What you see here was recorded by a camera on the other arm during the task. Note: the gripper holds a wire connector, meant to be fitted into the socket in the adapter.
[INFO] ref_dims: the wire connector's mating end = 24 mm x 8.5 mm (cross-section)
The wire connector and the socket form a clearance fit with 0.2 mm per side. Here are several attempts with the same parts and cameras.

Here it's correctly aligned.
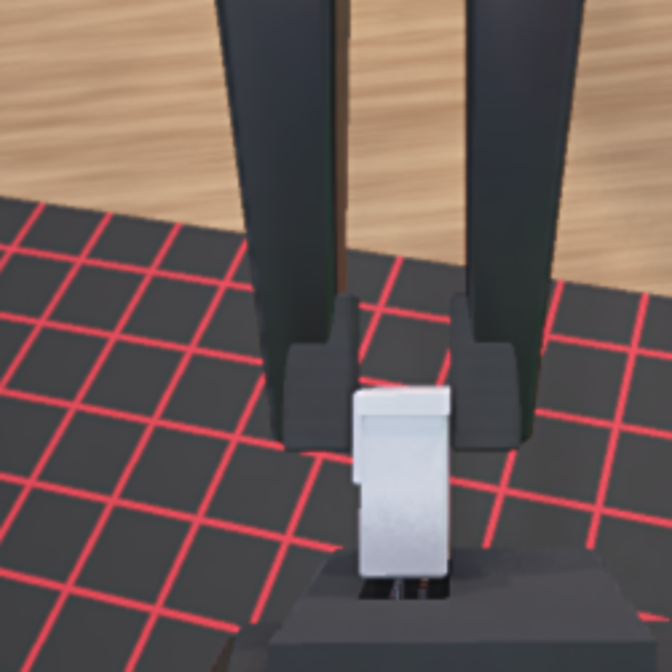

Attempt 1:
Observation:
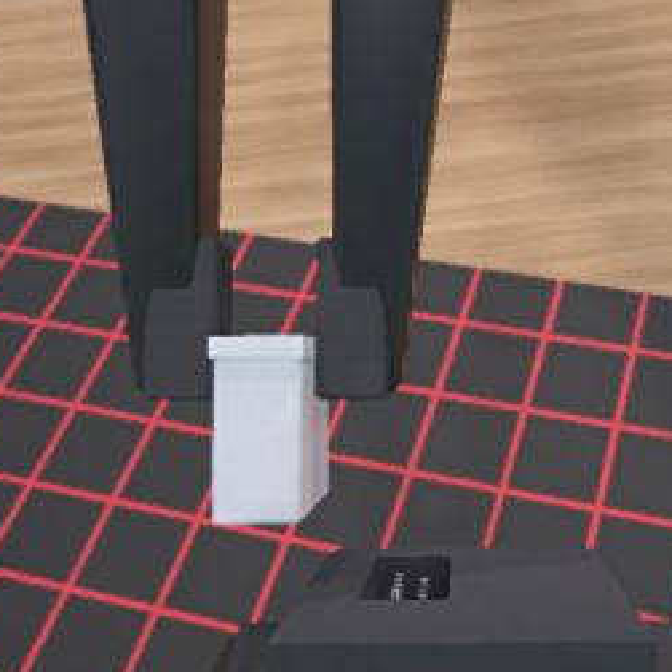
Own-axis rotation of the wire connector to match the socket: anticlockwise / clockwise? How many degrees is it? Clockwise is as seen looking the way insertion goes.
0 degrees

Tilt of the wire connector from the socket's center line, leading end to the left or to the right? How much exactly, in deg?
0 degrees

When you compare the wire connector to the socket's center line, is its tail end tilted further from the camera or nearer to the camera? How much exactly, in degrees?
0 degrees

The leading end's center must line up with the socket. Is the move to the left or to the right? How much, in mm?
Right, 14 mm
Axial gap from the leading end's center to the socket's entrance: 8 mm

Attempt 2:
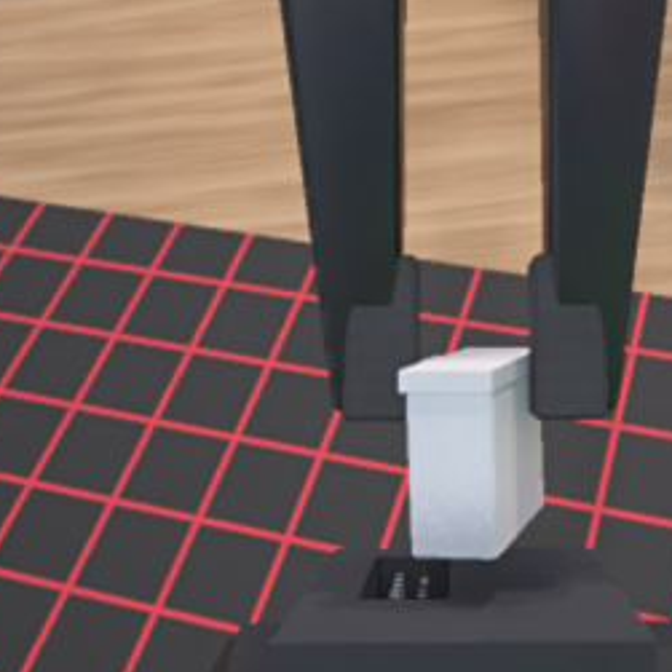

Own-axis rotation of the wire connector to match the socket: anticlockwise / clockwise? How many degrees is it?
Anticlockwise, 15 degrees

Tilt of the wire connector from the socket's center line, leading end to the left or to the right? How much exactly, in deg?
Right, 2 degrees

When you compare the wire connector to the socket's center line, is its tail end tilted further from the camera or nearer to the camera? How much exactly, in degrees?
Nearer, 5 degrees

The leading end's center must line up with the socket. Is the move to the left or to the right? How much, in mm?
Left, 8 mm
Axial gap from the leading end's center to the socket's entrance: 6 mm

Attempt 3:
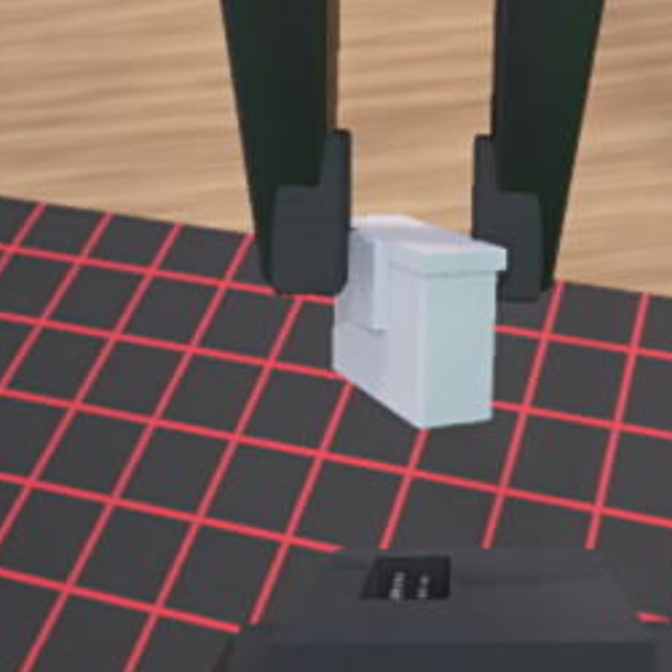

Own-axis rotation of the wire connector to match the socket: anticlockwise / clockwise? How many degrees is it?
Clockwise, 28 degrees

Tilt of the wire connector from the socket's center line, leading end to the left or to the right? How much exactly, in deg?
Left, 1 degree

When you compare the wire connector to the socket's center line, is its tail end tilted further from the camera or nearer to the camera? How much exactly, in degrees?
Nearer, 15 degrees

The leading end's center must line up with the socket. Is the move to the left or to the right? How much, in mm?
0 mm
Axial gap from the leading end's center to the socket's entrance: 20 mm

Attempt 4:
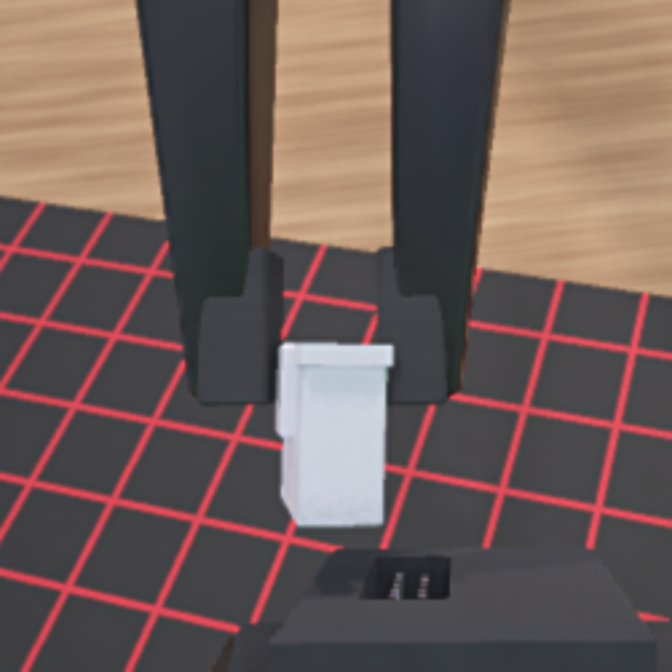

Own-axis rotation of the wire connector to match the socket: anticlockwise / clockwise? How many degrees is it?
Clockwise, 13 degrees

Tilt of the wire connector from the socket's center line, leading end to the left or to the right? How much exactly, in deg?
Left, 1 degree

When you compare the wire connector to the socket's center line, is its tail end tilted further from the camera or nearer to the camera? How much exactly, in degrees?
0 degrees

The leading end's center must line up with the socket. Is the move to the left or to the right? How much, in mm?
Right, 9 mm
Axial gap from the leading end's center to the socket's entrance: 7 mm

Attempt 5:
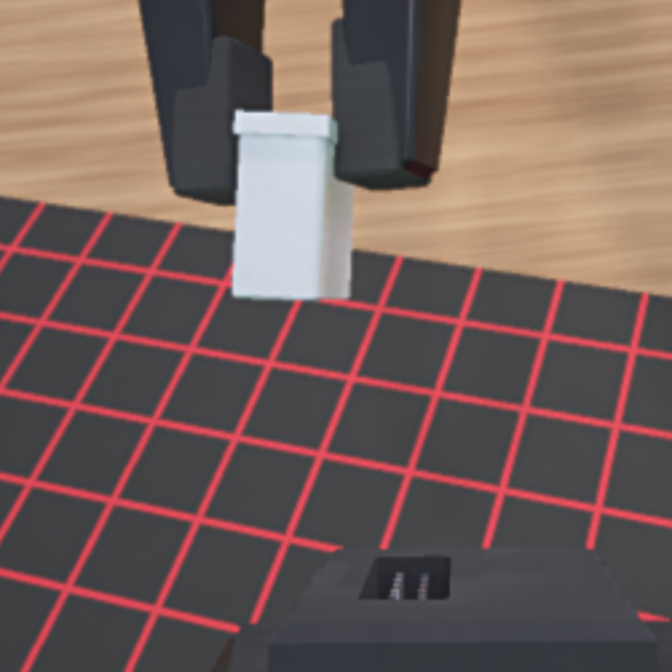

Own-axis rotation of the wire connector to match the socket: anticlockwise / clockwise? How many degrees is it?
Anticlockwise, 2 degrees

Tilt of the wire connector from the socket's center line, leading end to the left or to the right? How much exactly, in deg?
Left, 2 degrees

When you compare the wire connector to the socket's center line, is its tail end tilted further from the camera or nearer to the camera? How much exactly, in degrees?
Nearer, 3 degrees

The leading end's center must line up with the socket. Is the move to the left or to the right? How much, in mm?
Right, 12 mm
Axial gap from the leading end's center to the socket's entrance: 30 mm

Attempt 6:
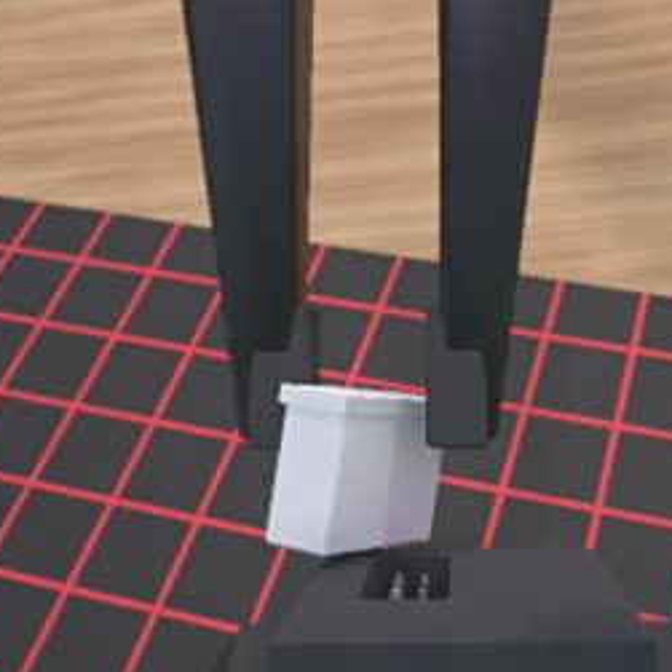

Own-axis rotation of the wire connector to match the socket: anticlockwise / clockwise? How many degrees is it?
Anticlockwise, 28 degrees

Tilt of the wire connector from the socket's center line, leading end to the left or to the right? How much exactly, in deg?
Left, 9 degrees

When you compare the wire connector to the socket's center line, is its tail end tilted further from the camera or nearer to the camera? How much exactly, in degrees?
Nearer, 1 degree

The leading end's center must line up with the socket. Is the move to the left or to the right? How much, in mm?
Right, 6 mm
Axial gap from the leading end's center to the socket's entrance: 1 mm

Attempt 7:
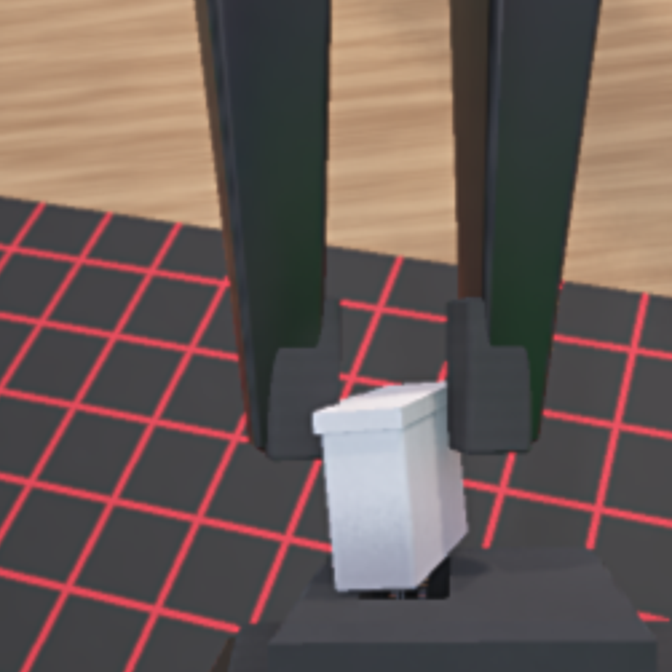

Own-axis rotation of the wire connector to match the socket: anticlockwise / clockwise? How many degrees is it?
Anticlockwise, 13 degrees

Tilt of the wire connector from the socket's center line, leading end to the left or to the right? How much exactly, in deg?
Right, 5 degrees

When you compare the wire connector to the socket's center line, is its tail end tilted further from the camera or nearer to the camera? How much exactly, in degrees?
Nearer, 3 degrees

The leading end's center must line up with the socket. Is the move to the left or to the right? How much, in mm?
0 mm
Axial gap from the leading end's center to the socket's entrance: 2 mm
